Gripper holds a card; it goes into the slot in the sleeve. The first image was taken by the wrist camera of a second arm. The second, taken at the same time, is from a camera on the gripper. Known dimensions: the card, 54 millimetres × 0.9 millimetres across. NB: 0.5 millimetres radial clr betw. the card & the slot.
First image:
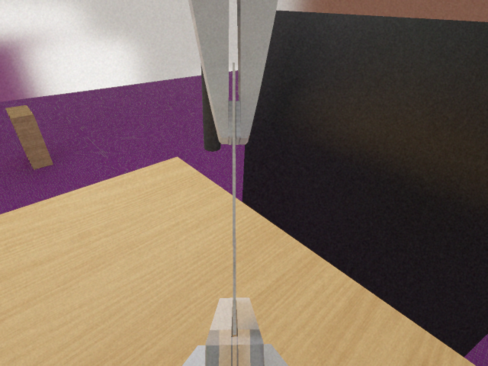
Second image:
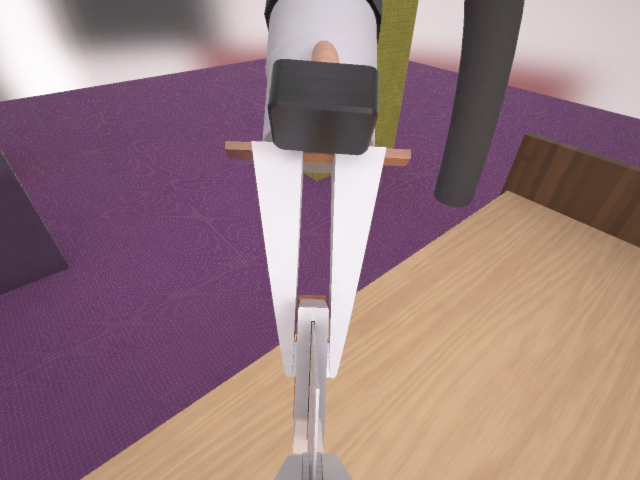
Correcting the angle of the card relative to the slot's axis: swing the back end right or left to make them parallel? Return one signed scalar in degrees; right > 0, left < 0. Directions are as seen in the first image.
0
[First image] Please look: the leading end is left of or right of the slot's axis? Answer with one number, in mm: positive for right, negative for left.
0.0
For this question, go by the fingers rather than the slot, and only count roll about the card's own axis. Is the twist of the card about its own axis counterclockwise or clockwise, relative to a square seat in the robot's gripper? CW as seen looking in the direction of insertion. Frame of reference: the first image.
Clockwise
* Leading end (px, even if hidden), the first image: (234, 313)
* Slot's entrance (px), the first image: (234, 313)
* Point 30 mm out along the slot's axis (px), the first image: (234, 230)
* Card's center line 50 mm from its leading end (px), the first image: (234, 181)
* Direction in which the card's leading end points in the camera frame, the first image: [0.01, 0.97, -0.24]
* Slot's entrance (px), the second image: (310, 379)
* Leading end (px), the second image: (310, 380)
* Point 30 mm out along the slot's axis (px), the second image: (311, 406)
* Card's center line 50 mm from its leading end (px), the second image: (311, 432)
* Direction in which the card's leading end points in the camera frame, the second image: [-0.03, 0.05, 1.00]
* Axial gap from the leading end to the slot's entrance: 0.2 mm
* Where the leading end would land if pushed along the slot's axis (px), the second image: (310, 379)
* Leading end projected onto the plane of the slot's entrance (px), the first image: (234, 313)
